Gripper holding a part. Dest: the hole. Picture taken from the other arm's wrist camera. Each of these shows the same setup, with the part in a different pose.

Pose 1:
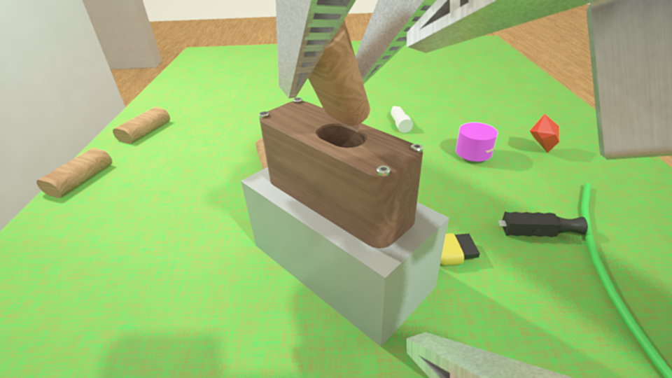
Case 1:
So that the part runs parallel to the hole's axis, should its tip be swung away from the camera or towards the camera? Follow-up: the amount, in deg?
32 degrees towards

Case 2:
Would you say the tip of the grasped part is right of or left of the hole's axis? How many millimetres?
3.6 mm right

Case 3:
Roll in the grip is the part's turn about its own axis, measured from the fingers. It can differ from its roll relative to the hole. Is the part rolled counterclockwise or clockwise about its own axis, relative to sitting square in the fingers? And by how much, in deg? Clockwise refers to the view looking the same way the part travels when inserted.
11 degrees counterclockwise

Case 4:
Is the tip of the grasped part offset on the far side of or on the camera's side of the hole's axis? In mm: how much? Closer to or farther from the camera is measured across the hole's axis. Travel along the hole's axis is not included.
9.9 mm to the far side

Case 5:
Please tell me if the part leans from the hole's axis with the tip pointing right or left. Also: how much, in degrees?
12 degrees right

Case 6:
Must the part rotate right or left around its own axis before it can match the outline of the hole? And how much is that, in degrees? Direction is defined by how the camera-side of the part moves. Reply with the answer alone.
2 degrees left

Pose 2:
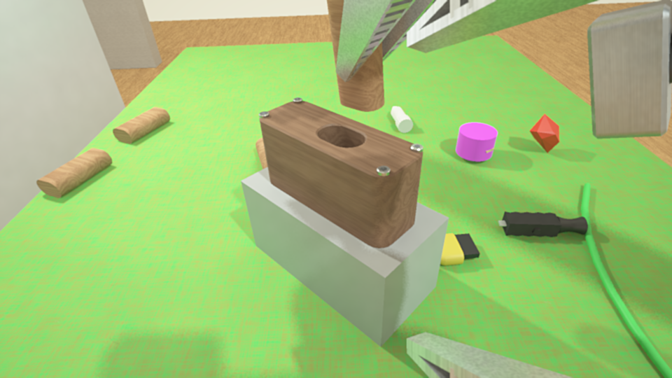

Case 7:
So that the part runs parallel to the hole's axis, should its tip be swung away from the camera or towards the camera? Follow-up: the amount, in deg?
5 degrees towards

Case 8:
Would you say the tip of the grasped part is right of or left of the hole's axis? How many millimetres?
13.3 mm right

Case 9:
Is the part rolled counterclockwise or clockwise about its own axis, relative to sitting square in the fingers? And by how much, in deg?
0 degrees

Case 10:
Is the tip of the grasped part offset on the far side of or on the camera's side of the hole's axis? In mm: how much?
29.8 mm to the far side

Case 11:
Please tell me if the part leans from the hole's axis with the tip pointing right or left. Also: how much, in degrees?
5 degrees right

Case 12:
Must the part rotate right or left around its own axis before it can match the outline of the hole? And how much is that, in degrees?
4 degrees left

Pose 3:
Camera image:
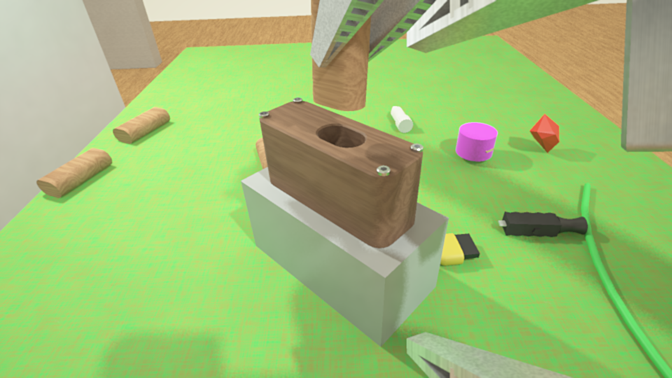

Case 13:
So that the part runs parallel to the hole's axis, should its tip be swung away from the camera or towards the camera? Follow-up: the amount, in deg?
3 degrees away

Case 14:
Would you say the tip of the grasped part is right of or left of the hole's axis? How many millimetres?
0.6 mm left

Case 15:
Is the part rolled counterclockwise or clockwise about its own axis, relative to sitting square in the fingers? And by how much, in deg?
8 degrees counterclockwise

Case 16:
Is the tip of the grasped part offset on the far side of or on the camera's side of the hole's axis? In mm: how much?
4.7 mm to the camera's side

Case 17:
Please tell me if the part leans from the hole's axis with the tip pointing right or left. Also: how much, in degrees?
3 degrees left

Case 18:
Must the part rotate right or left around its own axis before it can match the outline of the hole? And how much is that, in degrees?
8 degrees left

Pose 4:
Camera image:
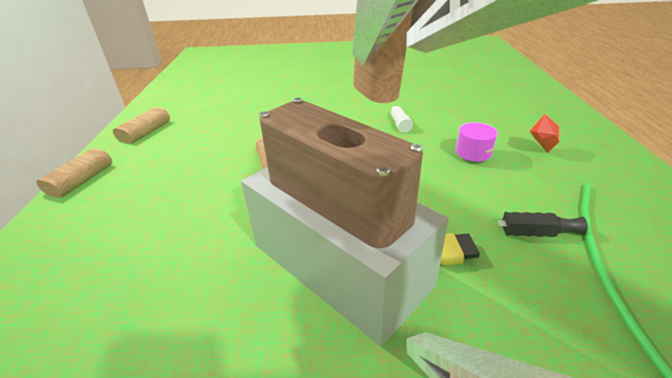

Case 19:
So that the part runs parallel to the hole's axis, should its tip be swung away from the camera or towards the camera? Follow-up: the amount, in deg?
7 degrees towards

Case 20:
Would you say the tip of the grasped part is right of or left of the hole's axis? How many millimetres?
20.5 mm right

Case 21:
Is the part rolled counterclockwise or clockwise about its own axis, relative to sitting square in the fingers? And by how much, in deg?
15 degrees clockwise

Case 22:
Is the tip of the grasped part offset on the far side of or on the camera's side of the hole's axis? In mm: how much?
7.2 mm to the far side

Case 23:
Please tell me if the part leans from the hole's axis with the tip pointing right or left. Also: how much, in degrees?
4 degrees left

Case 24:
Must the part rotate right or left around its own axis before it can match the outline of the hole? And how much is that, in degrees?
15 degrees right

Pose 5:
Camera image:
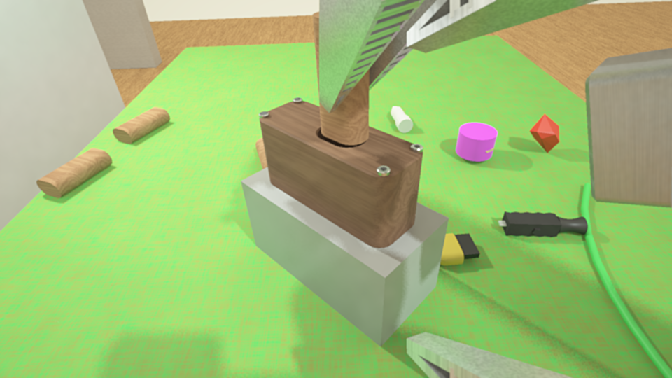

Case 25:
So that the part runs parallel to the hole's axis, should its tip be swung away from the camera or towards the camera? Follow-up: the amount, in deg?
0 degrees

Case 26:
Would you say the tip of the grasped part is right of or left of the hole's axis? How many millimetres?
2.2 mm right

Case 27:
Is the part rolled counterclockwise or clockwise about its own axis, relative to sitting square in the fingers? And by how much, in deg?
0 degrees

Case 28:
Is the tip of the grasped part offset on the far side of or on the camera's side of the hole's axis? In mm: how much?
0.3 mm to the far side

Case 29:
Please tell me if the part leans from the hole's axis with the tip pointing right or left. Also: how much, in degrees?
0 degrees

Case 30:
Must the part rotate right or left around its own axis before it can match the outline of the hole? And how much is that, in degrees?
1 degree left

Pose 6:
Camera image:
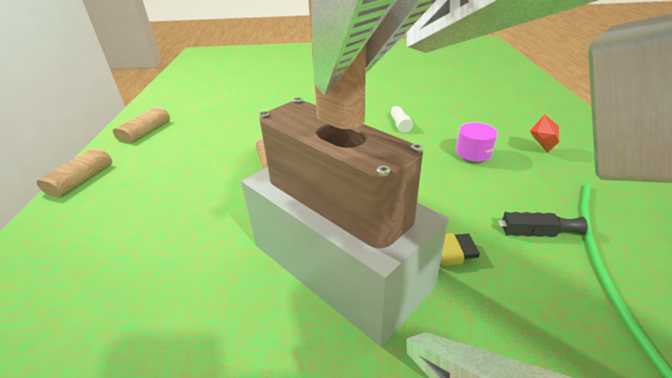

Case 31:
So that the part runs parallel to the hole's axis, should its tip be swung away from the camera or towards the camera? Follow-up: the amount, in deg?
0 degrees

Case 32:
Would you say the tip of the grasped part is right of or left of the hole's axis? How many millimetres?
0.0 mm

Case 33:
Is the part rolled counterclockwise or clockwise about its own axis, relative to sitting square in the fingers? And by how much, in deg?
0 degrees

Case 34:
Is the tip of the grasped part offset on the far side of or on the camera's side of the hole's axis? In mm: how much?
0.0 mm

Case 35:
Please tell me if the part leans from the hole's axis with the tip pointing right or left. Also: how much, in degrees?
0 degrees

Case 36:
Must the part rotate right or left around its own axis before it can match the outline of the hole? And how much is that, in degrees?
0 degrees

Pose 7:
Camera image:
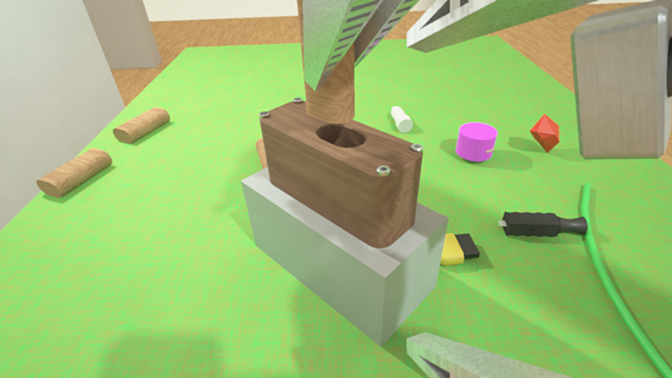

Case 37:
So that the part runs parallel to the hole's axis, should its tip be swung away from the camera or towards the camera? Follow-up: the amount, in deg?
0 degrees

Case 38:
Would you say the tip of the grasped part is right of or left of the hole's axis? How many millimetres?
5.9 mm left

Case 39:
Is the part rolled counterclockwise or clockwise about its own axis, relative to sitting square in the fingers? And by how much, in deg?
0 degrees

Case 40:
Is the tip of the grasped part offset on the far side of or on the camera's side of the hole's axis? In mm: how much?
5.6 mm to the far side

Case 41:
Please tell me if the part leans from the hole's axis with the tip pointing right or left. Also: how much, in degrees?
0 degrees

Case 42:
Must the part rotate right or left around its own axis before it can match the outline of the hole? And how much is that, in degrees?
4 degrees left

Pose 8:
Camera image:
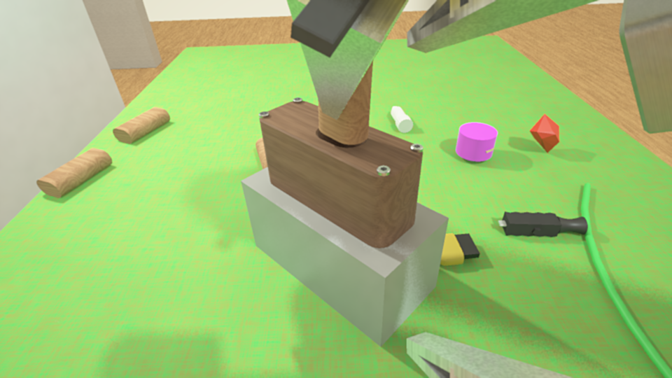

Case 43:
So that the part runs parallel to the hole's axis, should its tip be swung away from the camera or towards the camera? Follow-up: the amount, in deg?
5 degrees towards

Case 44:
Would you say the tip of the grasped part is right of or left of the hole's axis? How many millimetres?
1.4 mm right

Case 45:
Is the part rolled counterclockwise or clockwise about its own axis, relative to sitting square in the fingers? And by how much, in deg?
15 degrees clockwise

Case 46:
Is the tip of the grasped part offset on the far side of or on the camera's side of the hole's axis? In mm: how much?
7.1 mm to the camera's side

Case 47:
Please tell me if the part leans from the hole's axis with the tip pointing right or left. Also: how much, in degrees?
2 degrees left

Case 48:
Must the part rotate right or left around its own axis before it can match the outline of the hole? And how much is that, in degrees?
1 degree left
